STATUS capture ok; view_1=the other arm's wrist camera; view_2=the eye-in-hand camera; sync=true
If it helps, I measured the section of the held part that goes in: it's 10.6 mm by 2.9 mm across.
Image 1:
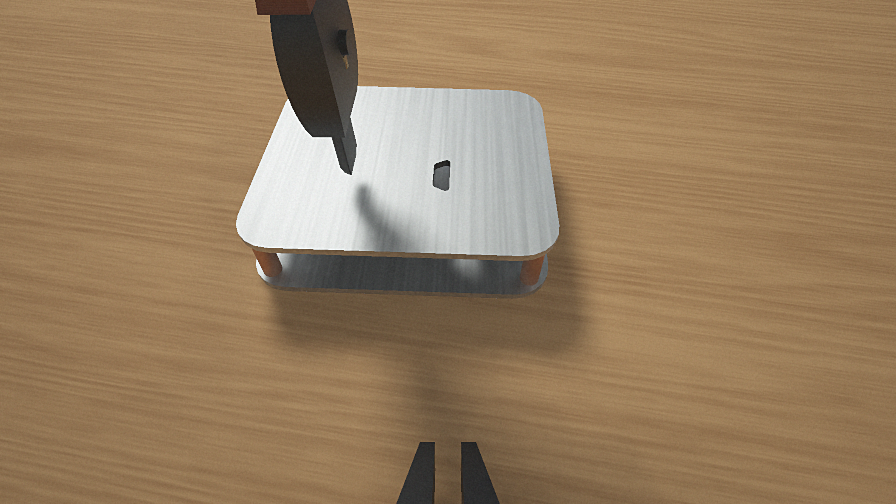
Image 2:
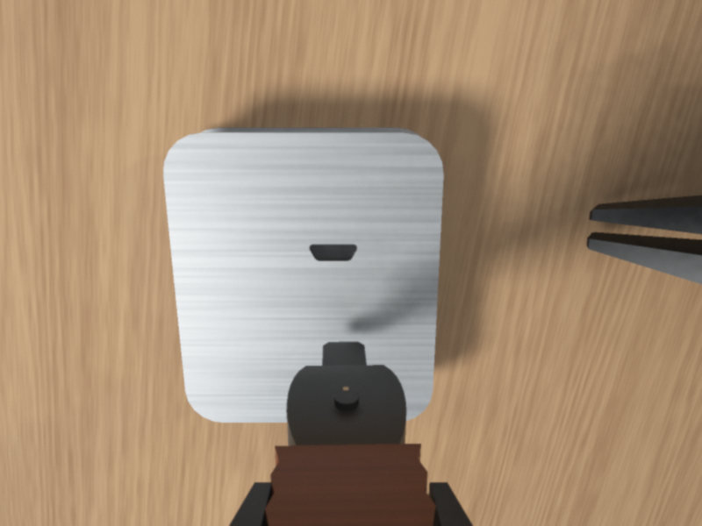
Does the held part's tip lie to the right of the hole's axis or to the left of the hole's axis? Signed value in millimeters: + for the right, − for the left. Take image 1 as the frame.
-23.6
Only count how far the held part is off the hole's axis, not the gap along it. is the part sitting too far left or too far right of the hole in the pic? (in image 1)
too far left
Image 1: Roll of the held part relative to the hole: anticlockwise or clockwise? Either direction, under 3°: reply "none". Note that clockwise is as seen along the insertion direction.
none
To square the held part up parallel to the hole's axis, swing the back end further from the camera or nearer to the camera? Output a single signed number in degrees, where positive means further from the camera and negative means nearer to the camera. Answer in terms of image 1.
1
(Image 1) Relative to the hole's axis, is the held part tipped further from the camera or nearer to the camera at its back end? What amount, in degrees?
1° nearer
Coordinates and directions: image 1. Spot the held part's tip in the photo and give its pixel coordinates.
[350, 164]
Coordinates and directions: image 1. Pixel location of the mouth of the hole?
[441, 174]
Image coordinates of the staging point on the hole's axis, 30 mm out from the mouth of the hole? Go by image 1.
[441, 72]
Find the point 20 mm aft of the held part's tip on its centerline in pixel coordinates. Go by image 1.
[332, 97]
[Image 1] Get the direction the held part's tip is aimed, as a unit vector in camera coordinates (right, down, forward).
[0.03, 0.60, 0.80]
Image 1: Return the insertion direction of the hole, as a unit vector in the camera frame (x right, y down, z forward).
[-0.01, 0.63, 0.78]
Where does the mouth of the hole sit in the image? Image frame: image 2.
[333, 252]
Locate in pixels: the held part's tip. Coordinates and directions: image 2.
[343, 345]
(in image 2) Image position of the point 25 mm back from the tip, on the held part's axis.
[345, 401]
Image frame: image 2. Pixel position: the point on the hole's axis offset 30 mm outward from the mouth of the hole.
[328, 294]
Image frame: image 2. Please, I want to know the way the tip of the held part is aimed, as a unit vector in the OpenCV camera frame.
[-0.03, -0.34, 0.94]
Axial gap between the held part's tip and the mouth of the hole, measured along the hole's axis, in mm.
4.9 mm
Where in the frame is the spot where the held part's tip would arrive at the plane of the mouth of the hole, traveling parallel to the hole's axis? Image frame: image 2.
[343, 337]
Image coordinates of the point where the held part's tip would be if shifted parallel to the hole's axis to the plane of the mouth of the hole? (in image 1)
[352, 178]
